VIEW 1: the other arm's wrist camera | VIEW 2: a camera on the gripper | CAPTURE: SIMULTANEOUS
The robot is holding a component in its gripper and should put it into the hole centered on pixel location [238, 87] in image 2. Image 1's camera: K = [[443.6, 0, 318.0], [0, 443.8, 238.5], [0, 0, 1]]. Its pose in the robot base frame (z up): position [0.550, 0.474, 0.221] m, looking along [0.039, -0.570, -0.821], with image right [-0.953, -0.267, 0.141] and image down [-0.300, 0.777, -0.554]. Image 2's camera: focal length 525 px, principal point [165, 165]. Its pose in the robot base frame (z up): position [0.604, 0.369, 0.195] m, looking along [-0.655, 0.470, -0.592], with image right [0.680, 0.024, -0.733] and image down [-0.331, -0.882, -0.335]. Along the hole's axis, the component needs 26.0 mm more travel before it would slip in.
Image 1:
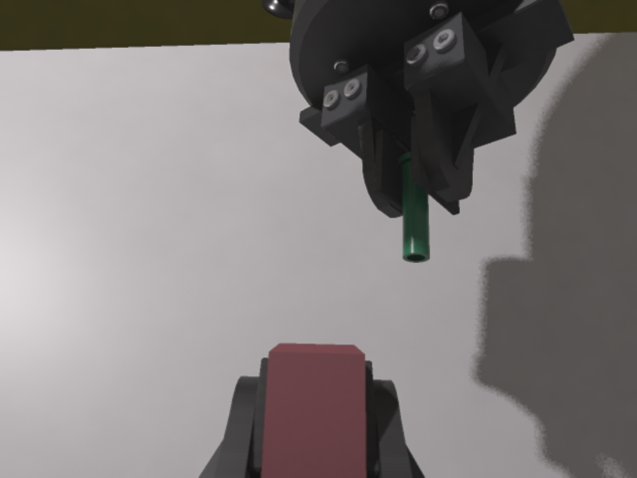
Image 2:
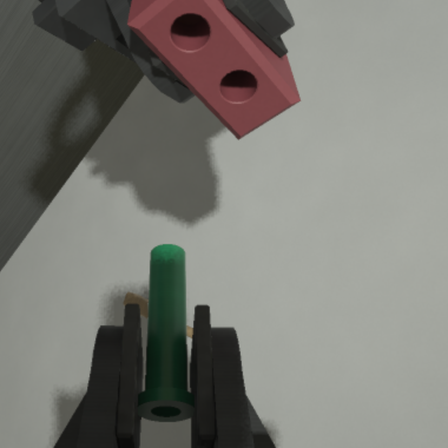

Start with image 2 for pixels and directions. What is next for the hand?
Tilt the component's tail end 6° toward the viewer, pivoting on its tip. Shift the component 16 mm to the right and 22 mm toward the viewer. Then slide it straight in.
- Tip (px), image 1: [416, 257]
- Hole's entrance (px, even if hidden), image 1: [314, 353]
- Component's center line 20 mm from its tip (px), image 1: [415, 192]
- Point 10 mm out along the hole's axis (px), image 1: [315, 310]
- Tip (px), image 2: [167, 254]
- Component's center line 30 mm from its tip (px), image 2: [166, 407]
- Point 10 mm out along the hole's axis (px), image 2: [242, 113]
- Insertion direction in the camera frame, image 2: [0.03, -0.64, 0.77]
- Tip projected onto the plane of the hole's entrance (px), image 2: [170, 171]
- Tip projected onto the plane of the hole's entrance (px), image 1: [420, 359]

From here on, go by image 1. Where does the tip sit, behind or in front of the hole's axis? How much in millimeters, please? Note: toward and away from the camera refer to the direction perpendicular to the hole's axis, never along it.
Behind, 12 mm

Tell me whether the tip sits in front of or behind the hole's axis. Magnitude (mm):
Behind, 12 mm

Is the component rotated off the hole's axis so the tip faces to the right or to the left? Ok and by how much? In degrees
Left, 3°

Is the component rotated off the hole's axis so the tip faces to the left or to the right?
Left
